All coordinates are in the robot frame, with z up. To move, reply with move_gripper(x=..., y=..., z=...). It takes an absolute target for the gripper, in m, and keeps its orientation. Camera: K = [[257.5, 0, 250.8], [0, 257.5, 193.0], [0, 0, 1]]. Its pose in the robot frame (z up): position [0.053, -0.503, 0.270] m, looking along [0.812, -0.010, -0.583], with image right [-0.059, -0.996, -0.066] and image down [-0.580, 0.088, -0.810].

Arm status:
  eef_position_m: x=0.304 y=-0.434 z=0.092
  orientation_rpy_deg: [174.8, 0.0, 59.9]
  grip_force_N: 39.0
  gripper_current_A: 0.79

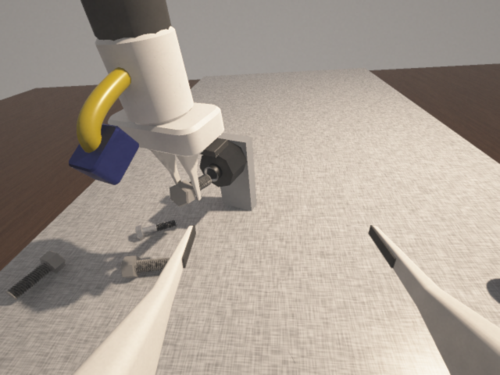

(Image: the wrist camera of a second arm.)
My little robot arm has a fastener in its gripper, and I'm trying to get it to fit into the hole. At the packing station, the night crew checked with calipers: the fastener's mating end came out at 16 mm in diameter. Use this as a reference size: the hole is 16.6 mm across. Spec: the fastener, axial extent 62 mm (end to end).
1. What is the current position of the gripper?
x=0.304 y=-0.434 z=0.092
